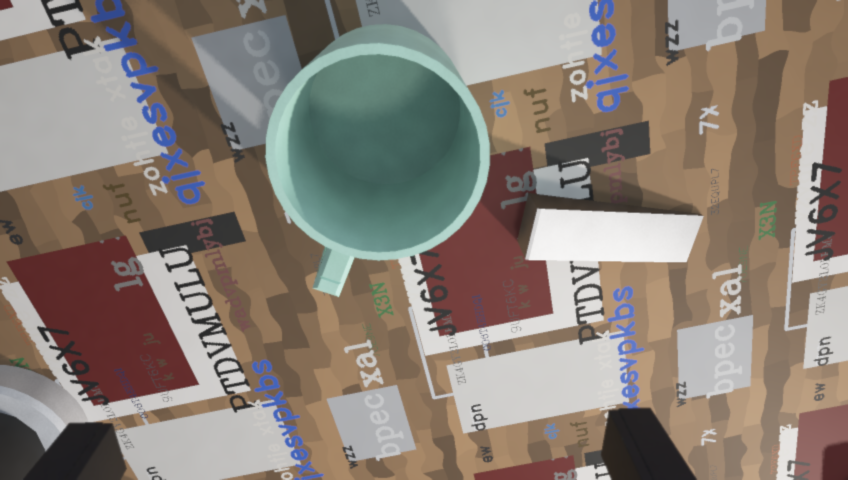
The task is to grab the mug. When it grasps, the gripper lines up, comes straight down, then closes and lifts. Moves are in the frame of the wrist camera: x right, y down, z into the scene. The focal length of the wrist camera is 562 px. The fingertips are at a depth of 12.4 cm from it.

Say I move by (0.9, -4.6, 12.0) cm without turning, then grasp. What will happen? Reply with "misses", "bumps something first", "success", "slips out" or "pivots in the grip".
success

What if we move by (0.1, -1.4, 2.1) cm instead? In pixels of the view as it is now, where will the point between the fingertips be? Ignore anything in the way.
(378, 353)

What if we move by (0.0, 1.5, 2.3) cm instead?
(373, 465)

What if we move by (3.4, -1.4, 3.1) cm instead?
(499, 347)

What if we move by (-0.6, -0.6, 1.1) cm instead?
(345, 396)

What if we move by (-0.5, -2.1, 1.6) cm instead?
(351, 332)

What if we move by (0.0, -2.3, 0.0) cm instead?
(365, 334)

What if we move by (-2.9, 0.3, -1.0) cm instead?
(215, 473)
